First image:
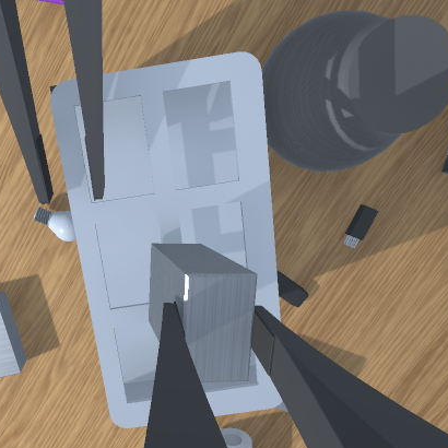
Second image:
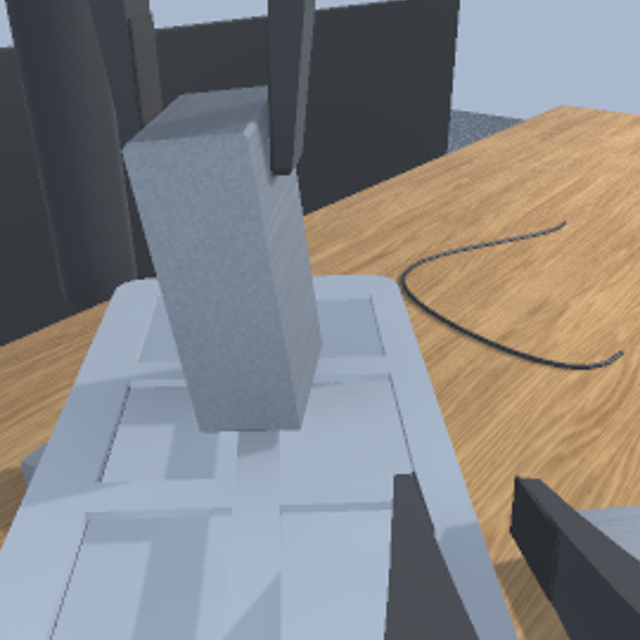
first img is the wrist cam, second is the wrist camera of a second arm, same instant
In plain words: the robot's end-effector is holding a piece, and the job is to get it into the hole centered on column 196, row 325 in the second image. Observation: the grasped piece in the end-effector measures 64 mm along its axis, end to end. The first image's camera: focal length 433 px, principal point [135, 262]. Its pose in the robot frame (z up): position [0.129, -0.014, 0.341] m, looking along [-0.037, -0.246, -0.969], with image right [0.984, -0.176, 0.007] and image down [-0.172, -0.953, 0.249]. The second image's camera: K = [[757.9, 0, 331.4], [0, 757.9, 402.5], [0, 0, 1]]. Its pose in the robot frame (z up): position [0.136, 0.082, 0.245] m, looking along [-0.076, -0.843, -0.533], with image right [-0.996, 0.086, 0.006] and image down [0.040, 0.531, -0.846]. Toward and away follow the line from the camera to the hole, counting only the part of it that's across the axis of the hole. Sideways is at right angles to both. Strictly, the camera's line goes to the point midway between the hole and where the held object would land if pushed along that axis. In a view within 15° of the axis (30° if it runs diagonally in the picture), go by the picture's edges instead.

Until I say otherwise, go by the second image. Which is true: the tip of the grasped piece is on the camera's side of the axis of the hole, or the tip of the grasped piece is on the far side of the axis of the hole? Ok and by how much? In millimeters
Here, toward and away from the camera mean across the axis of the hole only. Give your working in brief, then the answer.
The second image: tip at [266, 387], hole at [196, 325]
The first image: tip at [174, 282], hole at [225, 351]
Let g be the gap along the axis, d the offset away from the second image's camera, and s the offset to the right in the second image
s ≈ 16.8 mm
In the second image it looks -16.1 mm out along the axis: 0.9 g + 0.44 d - 0.02 s = -16.1
In the first image it looks -37.3 mm out along the axis: 0.48 g + 0.86 d - 0.18 s = -37.3
Solving: g = 2.7 mm, d = -41.4 mm
Answer: Camera's side, 41.4 mm

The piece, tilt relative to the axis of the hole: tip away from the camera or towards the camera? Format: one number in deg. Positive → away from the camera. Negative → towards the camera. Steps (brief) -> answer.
If it were straight, the piece would be seen about 59° from end-on
It's seen about 57° from end-on
Its tail end leans 59 - 57 = 2° towards the camera, so its tip points away from the camera
Answer: +2

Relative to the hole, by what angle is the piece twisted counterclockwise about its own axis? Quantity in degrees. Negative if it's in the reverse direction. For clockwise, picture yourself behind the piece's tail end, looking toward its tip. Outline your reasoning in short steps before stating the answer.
Across its tip, its midline runs from [223, 389] to [309, 386]
Matched to the hole, that would run from [222, 393] to [309, 381]
So it's rolled about 11° clockwise
Answer: -11

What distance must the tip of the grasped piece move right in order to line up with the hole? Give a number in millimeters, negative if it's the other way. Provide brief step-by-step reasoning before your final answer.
Tip at [266, 387], hole at [196, 325]
Gap along the axis ≈ 2.5 mm
Pushed straight in, it lands at [266, 396]
Its miss has a component of 64.0 px right
Scale that way ≈ 3.82 px/mm
Offset = 64.0 / 3.82 = 16.8 mm
Answer: -16.8

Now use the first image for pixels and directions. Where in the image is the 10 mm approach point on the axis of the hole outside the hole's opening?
[230, 361]

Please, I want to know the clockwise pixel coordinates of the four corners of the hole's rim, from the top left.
[191, 316], [251, 307], [258, 385], [201, 393]

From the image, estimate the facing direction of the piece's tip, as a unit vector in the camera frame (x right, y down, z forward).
[-0.13, -0.19, 0.97]

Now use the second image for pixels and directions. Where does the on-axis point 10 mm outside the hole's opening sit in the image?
[193, 293]

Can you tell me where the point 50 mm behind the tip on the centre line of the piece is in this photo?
[223, 185]

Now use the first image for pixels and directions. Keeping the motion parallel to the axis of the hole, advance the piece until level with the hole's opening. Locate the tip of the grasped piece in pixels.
[173, 280]
